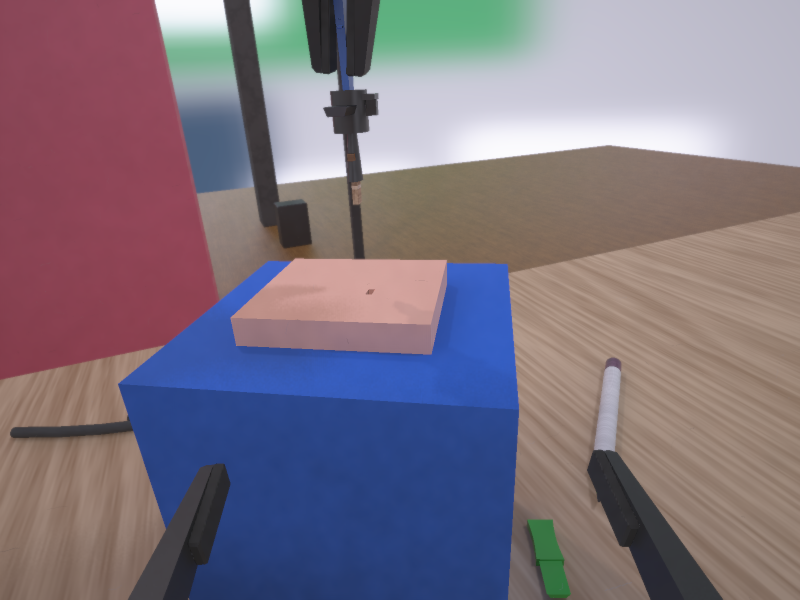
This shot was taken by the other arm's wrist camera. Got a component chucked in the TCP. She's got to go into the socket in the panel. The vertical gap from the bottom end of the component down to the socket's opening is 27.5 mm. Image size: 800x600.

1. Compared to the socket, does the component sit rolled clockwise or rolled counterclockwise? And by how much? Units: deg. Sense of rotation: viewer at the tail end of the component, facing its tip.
Hard to tell from this view: somewhere between 17° clockwise and 21° counterclockwise. I'd look again from closer, or from another side.
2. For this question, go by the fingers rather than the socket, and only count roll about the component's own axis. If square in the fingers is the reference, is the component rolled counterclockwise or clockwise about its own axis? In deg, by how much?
Can't tell exactly from this view: somewhere between 6° clockwise and 32° counterclockwise. I'd look again from closer, or from another side.
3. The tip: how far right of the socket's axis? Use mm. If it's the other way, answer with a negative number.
-1.6
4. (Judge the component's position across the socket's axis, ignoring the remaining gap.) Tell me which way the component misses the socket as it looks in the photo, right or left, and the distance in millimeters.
Left, 1.6 millimeters
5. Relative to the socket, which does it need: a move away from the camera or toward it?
toward
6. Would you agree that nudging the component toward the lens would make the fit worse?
No
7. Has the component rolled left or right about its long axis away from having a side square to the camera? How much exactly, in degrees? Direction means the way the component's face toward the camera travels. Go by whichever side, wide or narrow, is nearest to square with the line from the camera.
Unclear from this view: somewhere between 37° left and 1° right. A closer look or another angle would help.
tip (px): (357, 203)
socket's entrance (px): (370, 291)
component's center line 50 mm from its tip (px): (342, 13)
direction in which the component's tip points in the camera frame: [0.05, 0.92, 0.39]
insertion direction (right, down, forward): [0.05, 0.91, 0.40]
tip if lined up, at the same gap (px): (363, 205)
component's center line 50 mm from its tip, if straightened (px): (341, 13)
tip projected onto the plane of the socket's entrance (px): (364, 287)
